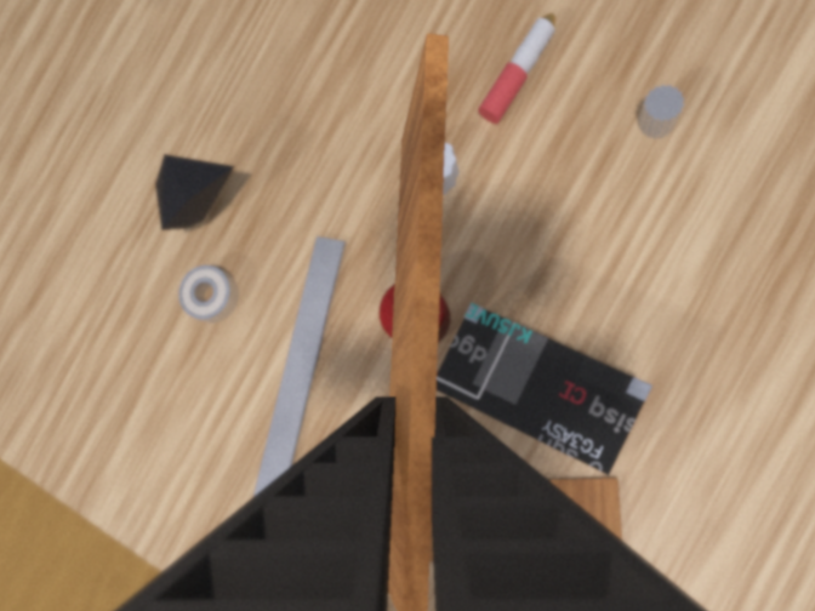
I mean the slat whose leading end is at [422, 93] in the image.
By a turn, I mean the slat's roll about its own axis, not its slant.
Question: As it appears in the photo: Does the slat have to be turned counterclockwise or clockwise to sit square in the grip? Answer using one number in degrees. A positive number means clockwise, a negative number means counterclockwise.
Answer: -7
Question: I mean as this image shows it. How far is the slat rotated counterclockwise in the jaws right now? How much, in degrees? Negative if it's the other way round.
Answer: -7
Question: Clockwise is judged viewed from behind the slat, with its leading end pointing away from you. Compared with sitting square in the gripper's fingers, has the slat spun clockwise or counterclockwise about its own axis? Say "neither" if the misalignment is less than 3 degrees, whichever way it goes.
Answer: clockwise
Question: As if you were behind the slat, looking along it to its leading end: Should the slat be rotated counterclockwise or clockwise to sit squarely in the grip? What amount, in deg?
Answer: counterclockwise, 7 degrees
